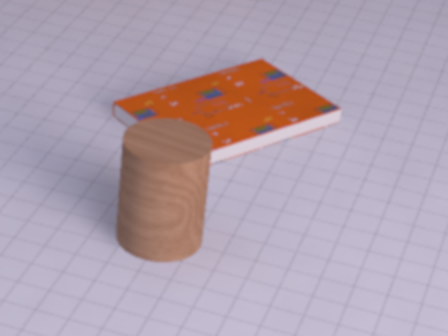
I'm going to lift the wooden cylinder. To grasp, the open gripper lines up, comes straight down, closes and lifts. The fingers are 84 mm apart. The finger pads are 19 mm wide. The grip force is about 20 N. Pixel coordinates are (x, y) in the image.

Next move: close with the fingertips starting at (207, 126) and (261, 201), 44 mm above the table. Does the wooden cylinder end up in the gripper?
No
